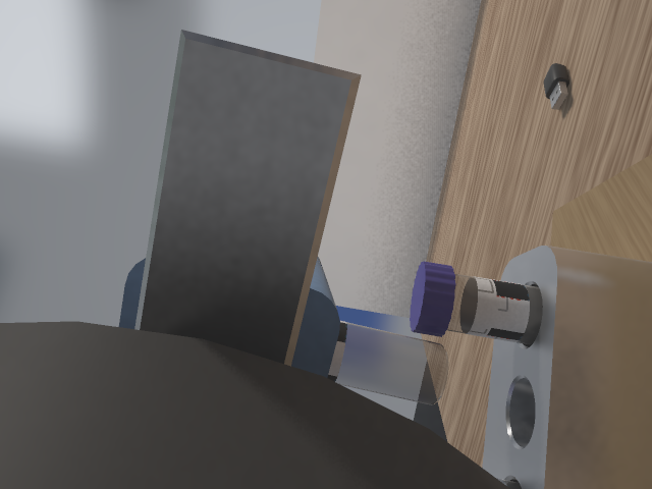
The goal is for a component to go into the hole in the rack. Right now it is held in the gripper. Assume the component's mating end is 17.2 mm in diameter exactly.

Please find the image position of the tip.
[437, 374]

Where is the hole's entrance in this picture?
[519, 411]

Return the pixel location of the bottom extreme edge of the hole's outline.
[517, 445]

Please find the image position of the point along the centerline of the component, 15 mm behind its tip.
[387, 362]

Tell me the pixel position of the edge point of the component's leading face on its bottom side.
[434, 402]

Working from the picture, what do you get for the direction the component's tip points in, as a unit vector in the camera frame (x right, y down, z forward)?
[0.97, 0.23, 0.04]

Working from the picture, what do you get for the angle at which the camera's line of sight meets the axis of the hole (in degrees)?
68

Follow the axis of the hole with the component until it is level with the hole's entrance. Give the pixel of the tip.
[525, 389]

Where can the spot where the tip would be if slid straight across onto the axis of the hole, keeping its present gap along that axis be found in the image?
[433, 395]

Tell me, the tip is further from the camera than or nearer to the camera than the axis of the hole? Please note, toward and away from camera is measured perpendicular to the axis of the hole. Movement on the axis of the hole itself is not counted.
nearer

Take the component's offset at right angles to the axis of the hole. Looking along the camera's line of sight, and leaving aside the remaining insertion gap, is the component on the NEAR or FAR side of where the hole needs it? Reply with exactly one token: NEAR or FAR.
NEAR

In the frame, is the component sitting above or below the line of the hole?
Above

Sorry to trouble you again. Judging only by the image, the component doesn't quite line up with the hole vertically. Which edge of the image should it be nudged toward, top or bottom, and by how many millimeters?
Bottom, 6.0 mm

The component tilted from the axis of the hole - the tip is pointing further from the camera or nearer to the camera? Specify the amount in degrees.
6° further

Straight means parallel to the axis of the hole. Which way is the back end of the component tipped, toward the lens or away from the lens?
Toward the lens
